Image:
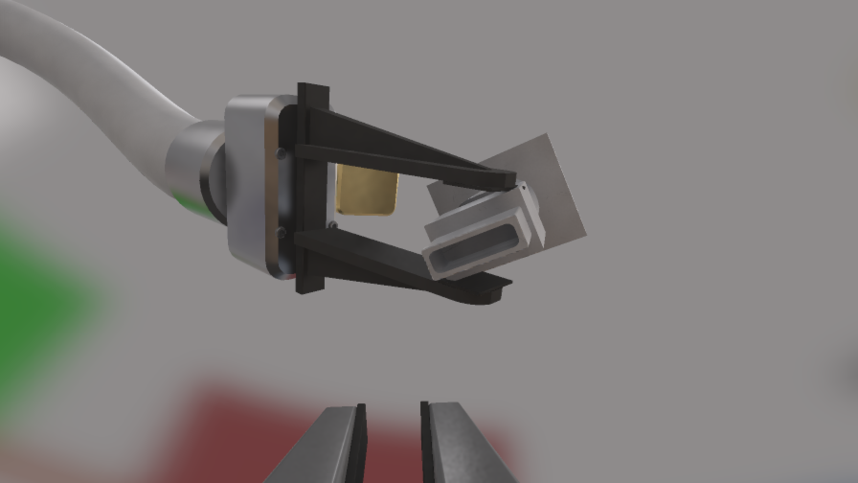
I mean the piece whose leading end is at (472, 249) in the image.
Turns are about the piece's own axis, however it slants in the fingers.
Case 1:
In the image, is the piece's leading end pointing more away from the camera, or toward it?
toward
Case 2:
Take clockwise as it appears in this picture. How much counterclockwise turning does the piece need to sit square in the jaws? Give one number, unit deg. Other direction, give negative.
-29
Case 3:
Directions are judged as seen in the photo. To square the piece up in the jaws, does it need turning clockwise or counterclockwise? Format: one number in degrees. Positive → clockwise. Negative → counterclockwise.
29
